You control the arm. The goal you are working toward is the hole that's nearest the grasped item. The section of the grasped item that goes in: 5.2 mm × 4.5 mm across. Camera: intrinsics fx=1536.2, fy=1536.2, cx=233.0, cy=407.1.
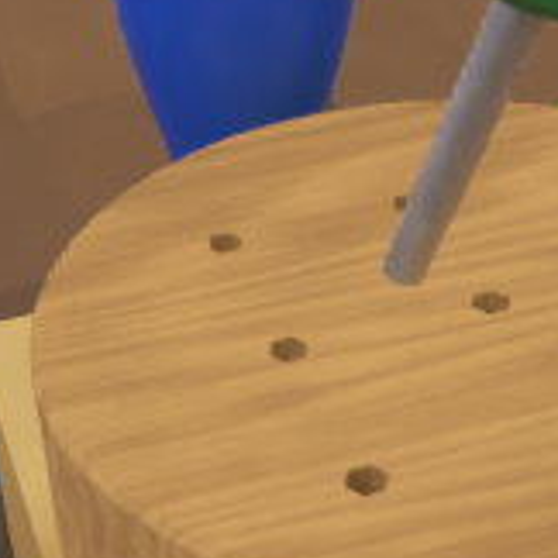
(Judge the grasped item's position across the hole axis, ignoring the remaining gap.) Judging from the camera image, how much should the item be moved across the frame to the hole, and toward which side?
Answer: 3.7 mm toward the left
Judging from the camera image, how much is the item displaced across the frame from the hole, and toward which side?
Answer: 3.7 mm toward the right
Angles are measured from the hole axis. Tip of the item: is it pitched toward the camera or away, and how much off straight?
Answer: Away, 11°
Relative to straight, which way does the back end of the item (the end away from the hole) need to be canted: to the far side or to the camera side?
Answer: Far side
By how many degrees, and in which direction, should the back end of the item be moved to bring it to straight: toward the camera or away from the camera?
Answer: 11°, away from the camera
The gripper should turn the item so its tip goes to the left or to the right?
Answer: So the tip goes to the right.
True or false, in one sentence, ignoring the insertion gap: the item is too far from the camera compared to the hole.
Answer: True, it is too far from the camera.
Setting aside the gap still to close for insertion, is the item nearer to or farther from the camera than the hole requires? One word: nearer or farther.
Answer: farther
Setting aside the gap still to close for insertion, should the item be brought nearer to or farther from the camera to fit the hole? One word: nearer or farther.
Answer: nearer
